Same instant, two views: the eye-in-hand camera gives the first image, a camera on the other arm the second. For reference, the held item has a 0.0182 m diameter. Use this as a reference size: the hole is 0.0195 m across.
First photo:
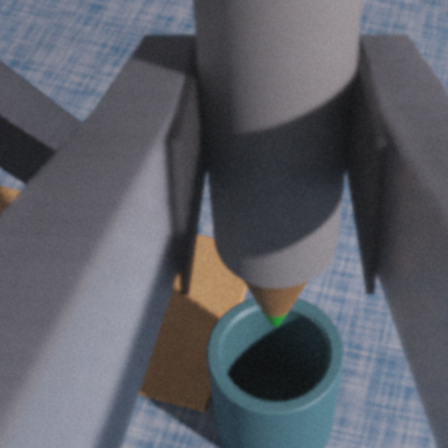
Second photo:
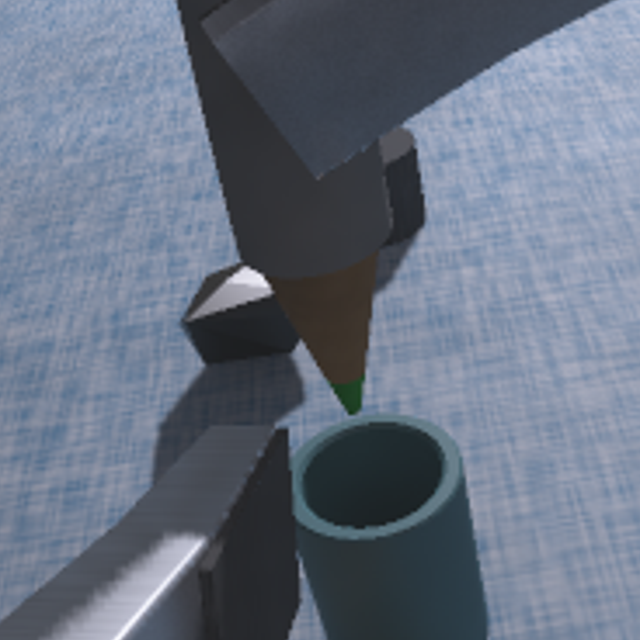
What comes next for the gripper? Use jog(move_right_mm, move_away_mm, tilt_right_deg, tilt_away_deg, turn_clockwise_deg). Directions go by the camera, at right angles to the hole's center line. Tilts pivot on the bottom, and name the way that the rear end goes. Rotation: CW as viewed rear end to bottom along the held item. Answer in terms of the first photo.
jog(0.0, -0.2, 0, 0, 0)
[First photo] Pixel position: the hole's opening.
[275, 351]
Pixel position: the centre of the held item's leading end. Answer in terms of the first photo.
[275, 321]
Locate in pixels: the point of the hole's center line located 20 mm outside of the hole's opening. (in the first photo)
[275, 297]
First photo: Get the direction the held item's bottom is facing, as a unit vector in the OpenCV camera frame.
[0.00, 0.74, 0.67]
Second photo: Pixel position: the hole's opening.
[370, 472]
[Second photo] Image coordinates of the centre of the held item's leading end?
[353, 410]
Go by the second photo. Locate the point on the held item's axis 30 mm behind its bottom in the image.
[309, 211]
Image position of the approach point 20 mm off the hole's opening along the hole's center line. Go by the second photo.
[342, 357]
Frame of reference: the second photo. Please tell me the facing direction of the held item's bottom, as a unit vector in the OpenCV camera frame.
[0.08, 0.75, 0.66]
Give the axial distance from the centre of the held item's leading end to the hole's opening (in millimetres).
11.2 mm
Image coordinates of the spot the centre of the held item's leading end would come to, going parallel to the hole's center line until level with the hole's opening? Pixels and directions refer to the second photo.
[368, 473]
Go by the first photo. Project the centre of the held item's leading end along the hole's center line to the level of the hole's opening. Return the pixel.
[275, 350]
